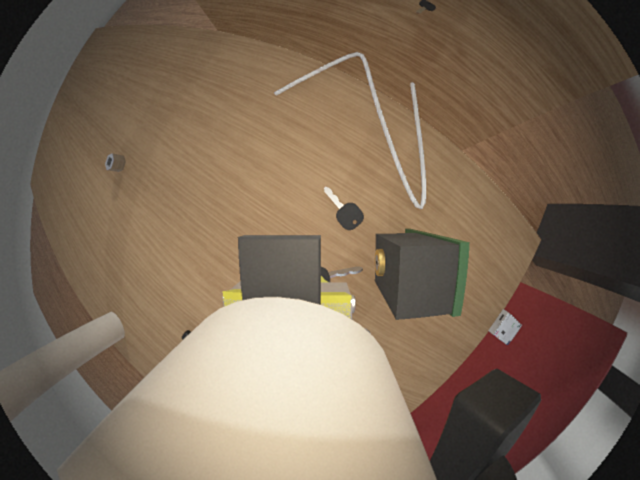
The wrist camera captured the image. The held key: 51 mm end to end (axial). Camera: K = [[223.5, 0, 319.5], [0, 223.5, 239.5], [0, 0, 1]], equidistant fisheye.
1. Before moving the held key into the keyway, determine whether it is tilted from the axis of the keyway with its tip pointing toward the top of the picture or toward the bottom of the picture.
Up
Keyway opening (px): (376, 262)
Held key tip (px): (362, 268)
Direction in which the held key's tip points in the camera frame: [0.98, -0.16, 0.13]
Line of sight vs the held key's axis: 73 degrees
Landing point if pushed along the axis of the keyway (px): (376, 268)
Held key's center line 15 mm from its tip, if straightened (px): (342, 269)
